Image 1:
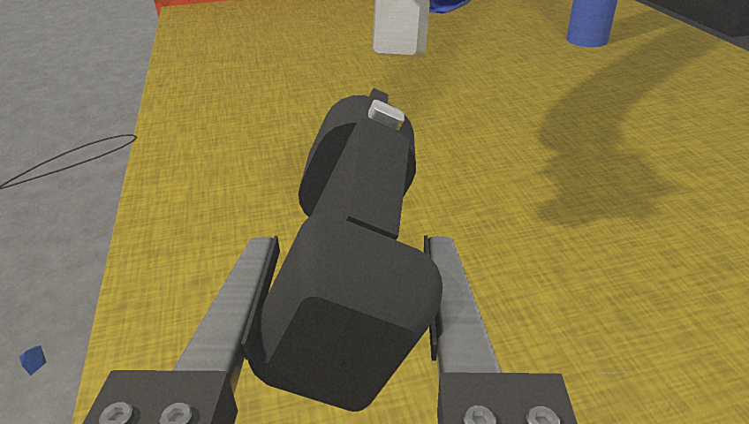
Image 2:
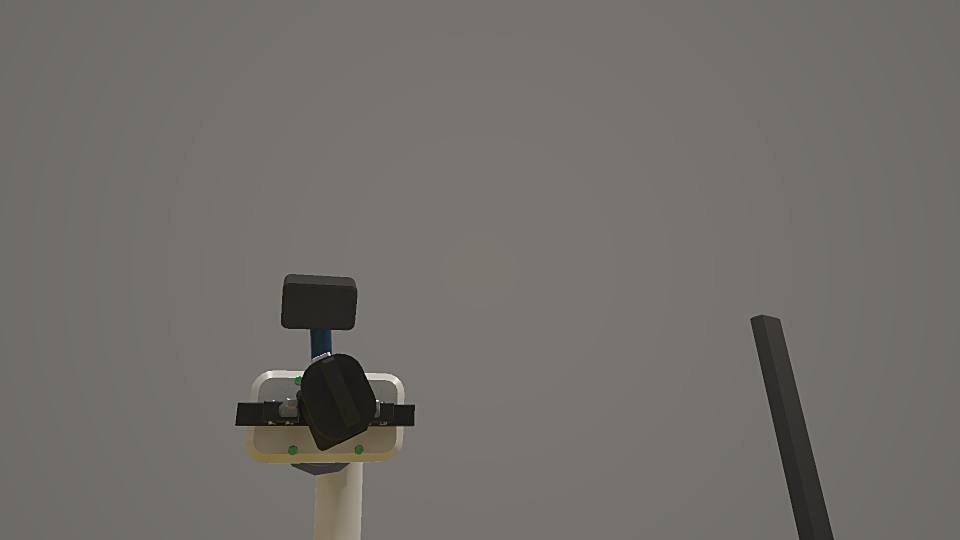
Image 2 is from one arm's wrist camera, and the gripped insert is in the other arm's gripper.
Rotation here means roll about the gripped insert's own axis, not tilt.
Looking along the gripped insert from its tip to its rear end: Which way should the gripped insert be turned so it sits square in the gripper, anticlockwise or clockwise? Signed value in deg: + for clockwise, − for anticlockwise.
27

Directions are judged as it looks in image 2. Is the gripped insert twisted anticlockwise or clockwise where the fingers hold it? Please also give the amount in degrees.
27° anticlockwise

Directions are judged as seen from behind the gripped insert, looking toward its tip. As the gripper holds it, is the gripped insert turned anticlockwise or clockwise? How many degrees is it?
27° clockwise
